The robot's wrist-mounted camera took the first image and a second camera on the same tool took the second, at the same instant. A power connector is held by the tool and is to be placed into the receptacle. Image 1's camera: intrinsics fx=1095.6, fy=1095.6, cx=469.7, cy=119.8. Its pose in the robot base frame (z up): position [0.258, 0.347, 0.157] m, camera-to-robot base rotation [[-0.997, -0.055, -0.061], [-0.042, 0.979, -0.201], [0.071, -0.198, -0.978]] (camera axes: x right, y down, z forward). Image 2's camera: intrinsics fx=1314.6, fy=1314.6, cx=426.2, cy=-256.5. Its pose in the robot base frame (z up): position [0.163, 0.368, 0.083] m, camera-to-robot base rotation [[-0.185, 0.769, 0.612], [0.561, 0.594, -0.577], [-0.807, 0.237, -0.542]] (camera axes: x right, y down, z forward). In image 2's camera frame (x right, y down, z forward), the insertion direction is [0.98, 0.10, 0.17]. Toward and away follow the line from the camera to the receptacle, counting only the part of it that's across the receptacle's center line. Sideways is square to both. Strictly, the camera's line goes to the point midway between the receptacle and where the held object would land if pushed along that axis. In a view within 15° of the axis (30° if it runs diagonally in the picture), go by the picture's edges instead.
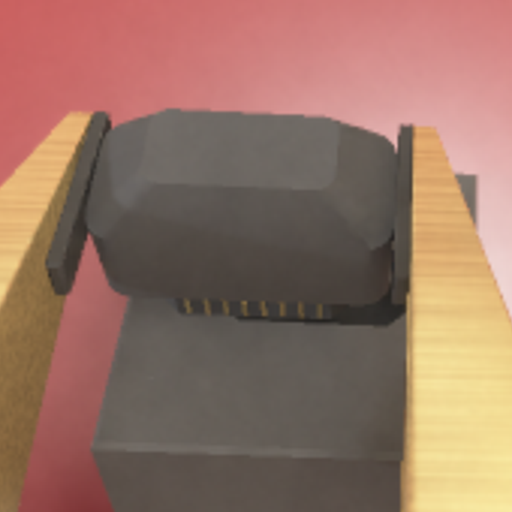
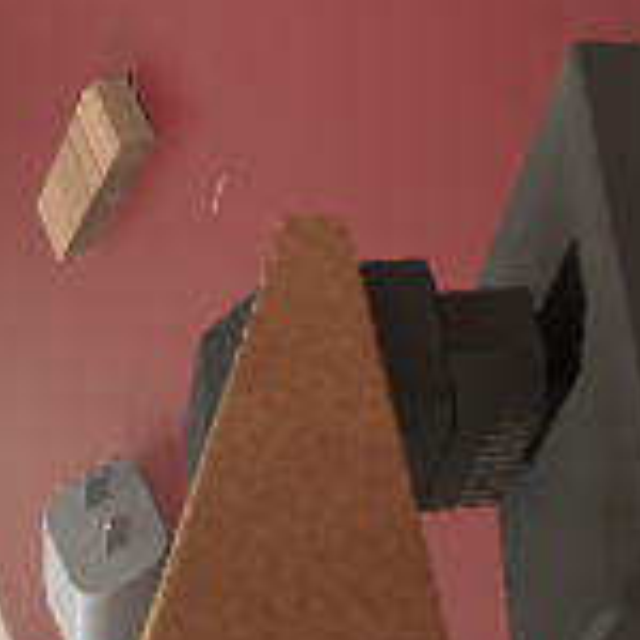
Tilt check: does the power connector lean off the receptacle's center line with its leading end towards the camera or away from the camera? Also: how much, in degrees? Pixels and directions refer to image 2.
3.0° away
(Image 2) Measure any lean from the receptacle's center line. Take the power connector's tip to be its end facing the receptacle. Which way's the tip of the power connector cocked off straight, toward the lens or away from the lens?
Away
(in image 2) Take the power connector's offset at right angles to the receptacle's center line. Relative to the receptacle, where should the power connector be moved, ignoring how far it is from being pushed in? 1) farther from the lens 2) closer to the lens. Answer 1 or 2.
2
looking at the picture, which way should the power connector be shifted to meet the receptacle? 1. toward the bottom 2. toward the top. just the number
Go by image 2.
2
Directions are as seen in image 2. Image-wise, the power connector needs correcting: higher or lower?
Higher
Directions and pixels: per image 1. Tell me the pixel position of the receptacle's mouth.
(316, 288)
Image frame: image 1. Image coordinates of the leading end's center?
(259, 282)
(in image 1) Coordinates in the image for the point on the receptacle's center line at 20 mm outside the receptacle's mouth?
(312, 178)
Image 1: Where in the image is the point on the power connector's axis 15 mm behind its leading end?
(250, 213)
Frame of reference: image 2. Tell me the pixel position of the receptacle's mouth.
(546, 364)
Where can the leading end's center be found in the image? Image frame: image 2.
(509, 407)
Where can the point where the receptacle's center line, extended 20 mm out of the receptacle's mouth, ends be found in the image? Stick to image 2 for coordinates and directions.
(305, 358)
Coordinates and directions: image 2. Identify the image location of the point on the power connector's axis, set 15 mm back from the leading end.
(335, 423)
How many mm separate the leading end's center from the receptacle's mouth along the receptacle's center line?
1.7 mm
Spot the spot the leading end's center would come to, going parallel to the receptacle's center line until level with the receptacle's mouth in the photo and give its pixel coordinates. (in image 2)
(529, 408)
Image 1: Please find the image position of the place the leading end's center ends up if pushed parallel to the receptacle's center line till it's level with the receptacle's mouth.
(260, 291)
